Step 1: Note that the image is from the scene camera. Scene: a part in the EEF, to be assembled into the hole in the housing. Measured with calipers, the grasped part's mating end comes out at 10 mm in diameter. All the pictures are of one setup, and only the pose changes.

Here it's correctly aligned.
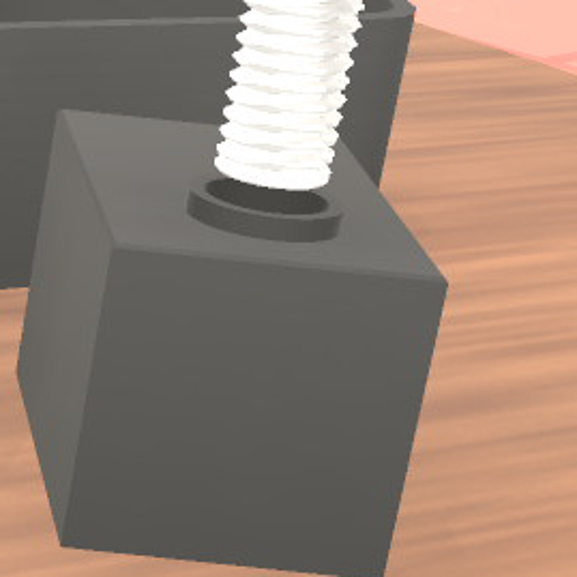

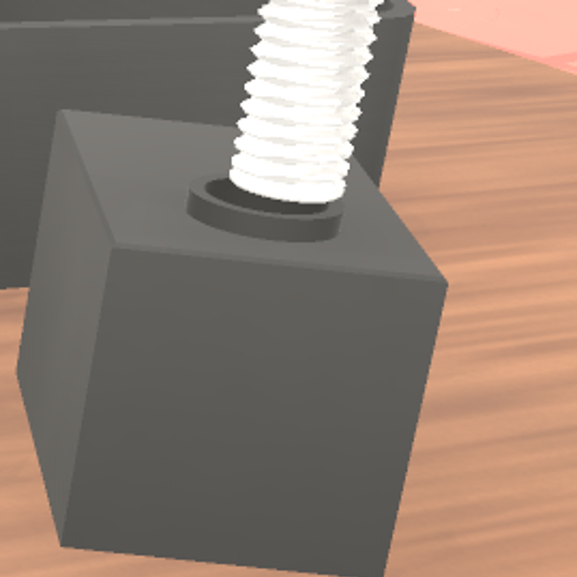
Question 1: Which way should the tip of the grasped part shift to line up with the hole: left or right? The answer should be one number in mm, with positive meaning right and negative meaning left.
-1.4
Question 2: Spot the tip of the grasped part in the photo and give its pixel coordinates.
[285, 187]
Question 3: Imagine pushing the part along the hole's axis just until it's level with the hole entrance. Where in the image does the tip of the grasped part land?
[282, 201]

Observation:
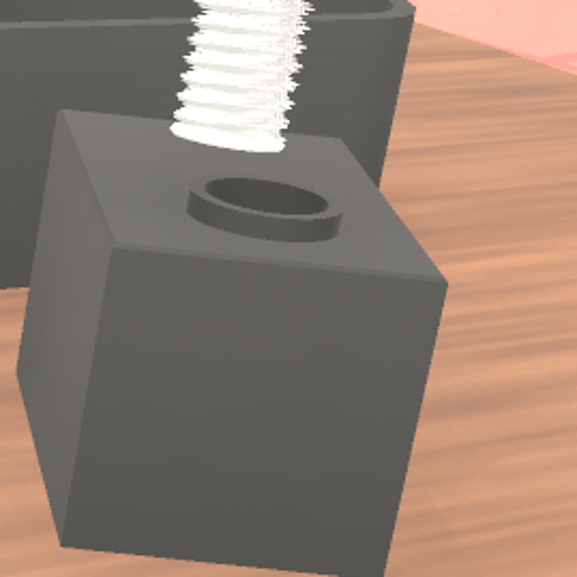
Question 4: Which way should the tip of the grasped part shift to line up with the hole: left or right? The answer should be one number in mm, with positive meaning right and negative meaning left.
+4.1
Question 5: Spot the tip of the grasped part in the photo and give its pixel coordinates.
[226, 141]
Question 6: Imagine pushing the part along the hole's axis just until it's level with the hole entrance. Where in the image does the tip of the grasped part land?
[217, 187]

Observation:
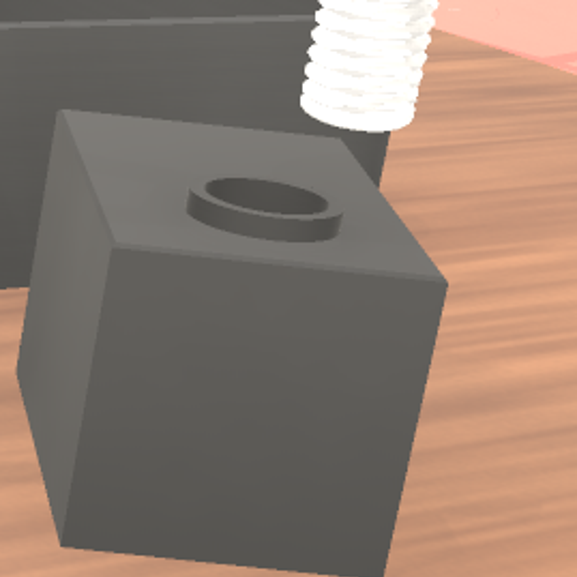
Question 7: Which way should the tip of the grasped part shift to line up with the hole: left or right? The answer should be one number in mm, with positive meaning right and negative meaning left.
-6.0
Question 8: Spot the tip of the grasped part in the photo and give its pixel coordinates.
[355, 112]
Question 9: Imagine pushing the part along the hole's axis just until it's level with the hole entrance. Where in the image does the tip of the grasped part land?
[340, 186]

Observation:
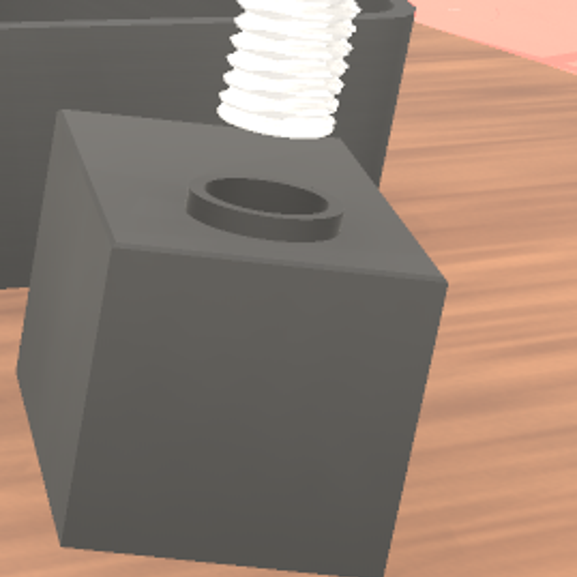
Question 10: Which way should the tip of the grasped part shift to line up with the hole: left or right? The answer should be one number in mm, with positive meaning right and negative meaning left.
+0.5
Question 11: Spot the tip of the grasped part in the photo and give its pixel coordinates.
[274, 123]
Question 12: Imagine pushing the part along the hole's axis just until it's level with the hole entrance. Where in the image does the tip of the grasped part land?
[259, 201]

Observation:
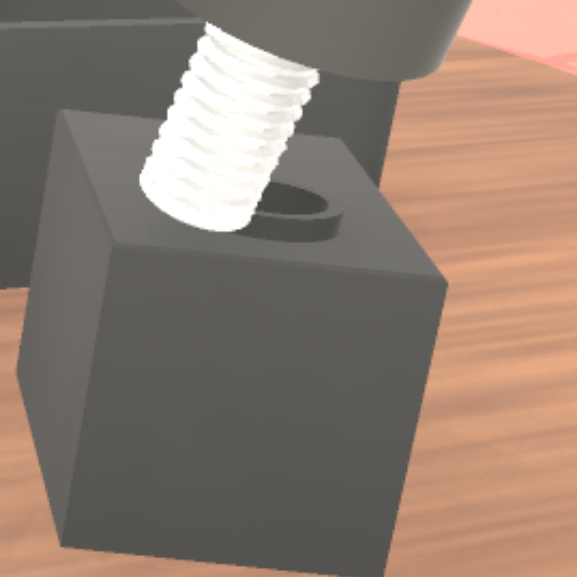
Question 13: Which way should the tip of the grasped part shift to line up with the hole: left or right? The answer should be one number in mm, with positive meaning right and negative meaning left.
+5.8
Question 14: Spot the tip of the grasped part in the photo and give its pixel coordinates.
[193, 200]
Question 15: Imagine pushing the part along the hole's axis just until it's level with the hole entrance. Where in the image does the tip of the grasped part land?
[190, 217]

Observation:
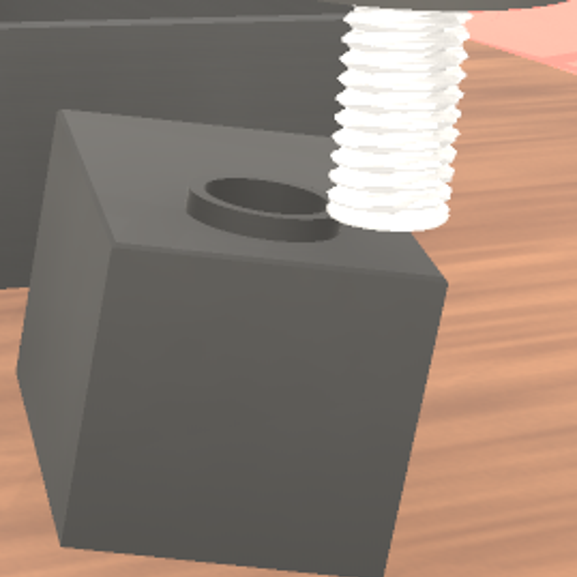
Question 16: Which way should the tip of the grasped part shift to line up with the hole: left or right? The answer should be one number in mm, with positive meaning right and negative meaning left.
-9.9
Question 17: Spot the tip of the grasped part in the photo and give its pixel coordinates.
[386, 216]
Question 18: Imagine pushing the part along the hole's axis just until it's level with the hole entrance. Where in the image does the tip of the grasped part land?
[381, 240]

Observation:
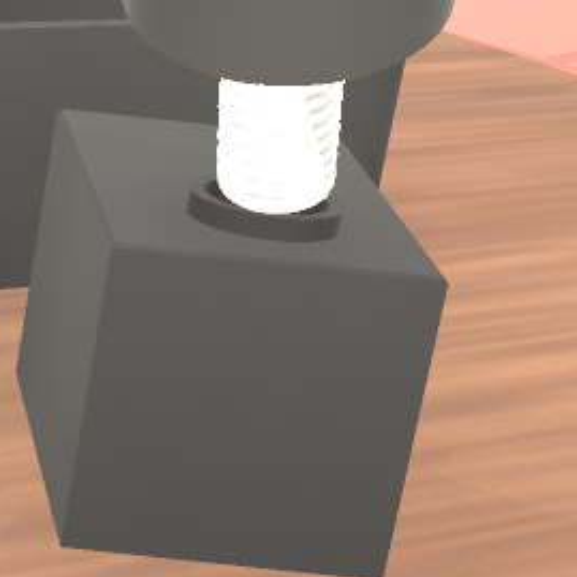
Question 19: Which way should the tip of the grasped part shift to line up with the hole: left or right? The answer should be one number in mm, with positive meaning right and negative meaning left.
-0.5
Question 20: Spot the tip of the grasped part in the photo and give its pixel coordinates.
[275, 180]
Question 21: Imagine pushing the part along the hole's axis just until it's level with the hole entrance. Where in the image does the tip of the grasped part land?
[270, 203]
